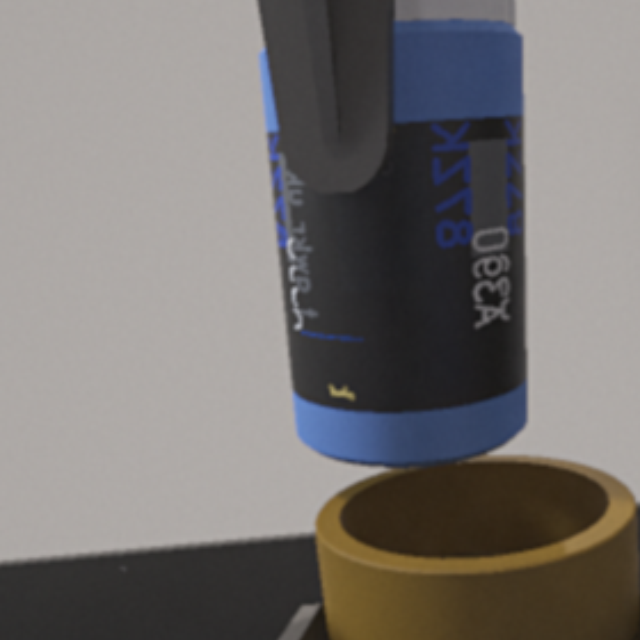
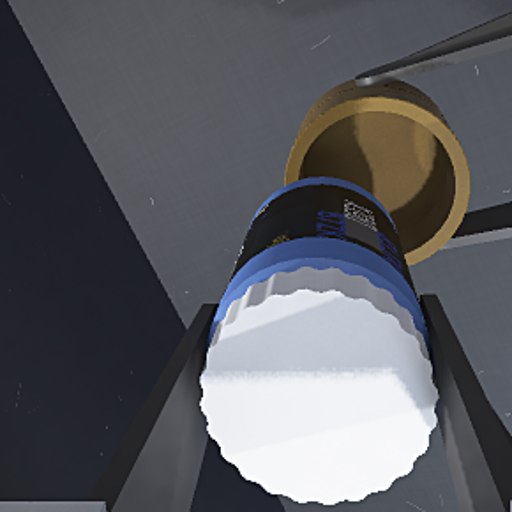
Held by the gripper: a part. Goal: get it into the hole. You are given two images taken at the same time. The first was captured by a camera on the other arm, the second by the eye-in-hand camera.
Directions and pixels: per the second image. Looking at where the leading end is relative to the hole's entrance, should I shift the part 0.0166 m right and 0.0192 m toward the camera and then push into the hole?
Not yet. Swing the part's rear end 2.3° left and 3.6° away from the camera, pivoting on its leading end. Then make that move, and slide it straight in.
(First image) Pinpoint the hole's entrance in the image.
(471, 502)
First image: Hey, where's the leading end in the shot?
(412, 428)
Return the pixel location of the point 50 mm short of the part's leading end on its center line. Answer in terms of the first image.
(398, 191)
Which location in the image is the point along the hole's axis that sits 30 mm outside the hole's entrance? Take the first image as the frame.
(459, 350)
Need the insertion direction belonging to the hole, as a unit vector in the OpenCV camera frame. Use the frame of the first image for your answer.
[0.10, 0.96, 0.25]
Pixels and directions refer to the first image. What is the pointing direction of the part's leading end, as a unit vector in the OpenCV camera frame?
[0.06, 0.95, 0.31]
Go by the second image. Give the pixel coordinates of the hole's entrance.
(375, 187)
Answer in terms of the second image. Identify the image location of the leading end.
(322, 248)
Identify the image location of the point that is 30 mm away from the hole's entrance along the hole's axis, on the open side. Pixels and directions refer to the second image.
(377, 218)
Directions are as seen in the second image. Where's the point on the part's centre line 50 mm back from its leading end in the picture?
(319, 313)
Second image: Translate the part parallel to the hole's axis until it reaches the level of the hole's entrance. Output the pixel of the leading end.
(323, 237)
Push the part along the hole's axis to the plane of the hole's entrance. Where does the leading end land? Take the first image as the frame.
(416, 470)
